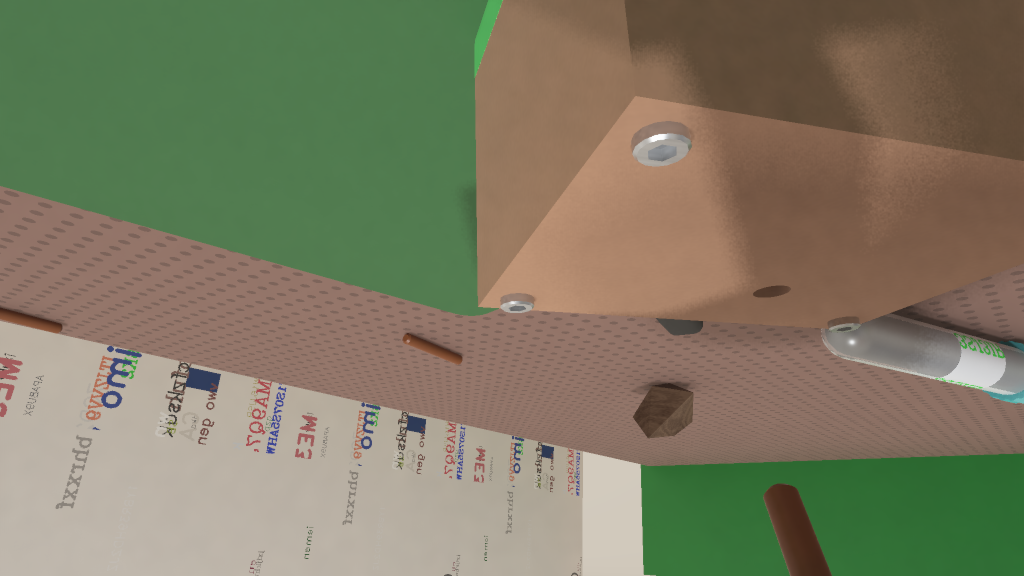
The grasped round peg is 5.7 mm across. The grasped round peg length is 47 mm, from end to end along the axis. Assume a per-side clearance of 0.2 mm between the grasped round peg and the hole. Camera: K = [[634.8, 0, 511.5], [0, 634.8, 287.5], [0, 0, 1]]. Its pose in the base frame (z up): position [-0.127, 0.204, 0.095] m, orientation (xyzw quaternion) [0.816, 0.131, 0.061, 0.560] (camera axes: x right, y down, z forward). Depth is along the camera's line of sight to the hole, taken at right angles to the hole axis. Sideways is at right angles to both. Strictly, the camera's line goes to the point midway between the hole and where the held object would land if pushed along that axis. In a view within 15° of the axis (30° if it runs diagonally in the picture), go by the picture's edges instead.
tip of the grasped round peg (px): (778,489)
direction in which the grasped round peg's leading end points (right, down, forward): [0.00, -0.63, 0.78]
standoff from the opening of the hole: 32 mm
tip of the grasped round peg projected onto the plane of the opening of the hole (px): (748,310)
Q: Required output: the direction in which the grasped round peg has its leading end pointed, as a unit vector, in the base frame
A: [0.10, -0.49, -0.87]
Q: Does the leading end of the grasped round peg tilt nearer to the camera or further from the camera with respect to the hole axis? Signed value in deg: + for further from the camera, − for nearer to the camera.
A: 29.4
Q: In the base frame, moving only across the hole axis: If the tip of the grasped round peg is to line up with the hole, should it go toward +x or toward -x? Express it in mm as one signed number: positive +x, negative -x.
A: -2
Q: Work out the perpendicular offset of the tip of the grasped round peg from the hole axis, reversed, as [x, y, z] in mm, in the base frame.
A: [-2.5, 9.8, 0.2]
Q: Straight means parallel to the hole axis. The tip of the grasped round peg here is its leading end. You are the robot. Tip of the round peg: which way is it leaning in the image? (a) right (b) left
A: b
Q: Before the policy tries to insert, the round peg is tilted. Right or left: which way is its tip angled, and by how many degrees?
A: Left, 10.1 degrees
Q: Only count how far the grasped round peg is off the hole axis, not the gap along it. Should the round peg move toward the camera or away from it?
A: toward
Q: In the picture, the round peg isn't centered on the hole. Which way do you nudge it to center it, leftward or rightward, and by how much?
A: Rightward, 4 mm
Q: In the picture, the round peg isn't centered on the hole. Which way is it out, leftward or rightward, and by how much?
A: Leftward, 4 mm
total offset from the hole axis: 10 mm
